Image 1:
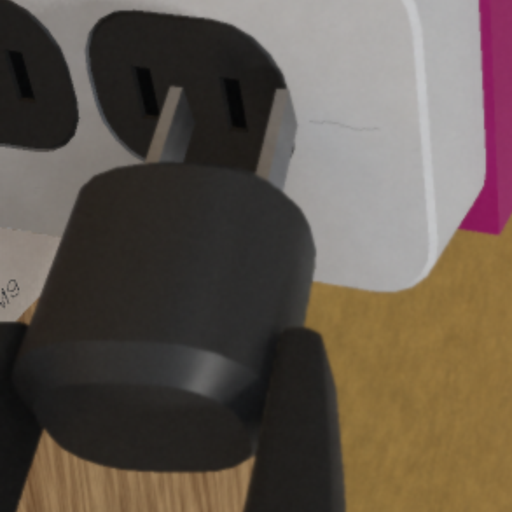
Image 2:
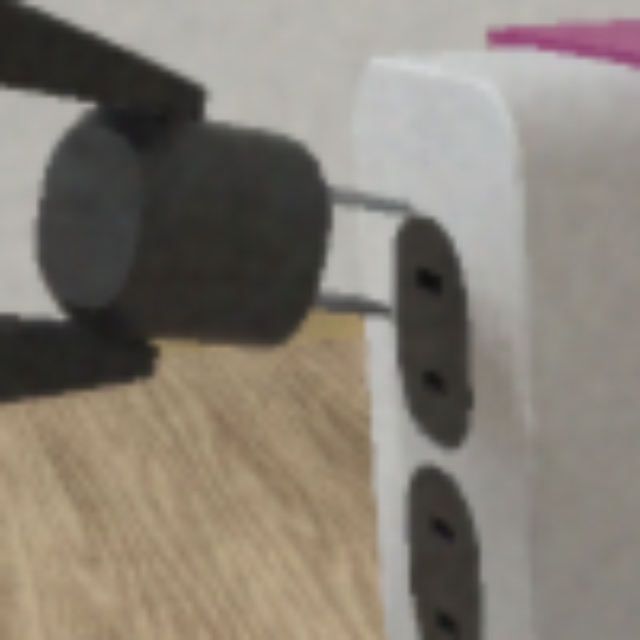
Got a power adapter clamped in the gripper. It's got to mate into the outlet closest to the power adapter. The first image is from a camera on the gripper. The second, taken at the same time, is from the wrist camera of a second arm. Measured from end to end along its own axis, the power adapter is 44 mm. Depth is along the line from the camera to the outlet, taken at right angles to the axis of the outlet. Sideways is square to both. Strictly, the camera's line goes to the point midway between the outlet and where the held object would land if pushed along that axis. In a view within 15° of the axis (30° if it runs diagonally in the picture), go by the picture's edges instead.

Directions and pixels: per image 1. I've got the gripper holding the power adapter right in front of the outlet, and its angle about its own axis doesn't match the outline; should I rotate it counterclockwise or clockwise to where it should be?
Rotate it 4.0° counterclockwise.
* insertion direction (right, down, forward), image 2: [0.86, -0.16, 0.48]
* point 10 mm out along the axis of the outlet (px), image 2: [355, 342]
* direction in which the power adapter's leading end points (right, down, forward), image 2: [0.63, 0.00, 0.78]
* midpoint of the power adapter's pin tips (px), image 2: [386, 256]
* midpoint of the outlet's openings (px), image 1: [189, 99]
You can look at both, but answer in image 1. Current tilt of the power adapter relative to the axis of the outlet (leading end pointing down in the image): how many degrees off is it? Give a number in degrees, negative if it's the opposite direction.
-23.7
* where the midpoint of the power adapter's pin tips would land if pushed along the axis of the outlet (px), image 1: [252, 89]
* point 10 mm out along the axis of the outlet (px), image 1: [144, 136]
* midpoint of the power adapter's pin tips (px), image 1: [235, 104]
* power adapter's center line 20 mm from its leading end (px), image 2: [258, 239]
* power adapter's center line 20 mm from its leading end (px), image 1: [199, 235]
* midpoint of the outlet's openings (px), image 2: [431, 332]
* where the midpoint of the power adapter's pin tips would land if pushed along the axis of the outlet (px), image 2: [418, 253]
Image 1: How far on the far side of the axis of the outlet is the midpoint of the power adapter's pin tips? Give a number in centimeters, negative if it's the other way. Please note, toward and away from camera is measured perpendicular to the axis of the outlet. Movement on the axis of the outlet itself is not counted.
-0.90
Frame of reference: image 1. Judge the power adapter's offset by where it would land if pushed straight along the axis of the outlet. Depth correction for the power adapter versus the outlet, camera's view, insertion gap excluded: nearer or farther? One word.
farther
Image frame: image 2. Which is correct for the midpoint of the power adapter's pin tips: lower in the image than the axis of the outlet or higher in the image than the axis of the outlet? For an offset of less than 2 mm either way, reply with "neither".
higher
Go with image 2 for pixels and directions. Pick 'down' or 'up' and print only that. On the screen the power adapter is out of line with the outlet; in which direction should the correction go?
down
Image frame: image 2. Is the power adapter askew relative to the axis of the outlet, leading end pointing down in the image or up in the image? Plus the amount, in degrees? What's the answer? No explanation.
9.9 deg down
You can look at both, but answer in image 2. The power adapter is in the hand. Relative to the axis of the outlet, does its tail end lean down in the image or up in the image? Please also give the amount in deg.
9.9 deg up
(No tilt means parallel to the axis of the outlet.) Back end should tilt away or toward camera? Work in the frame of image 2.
away
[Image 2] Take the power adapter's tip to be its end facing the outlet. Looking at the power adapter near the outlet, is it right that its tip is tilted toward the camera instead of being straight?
No
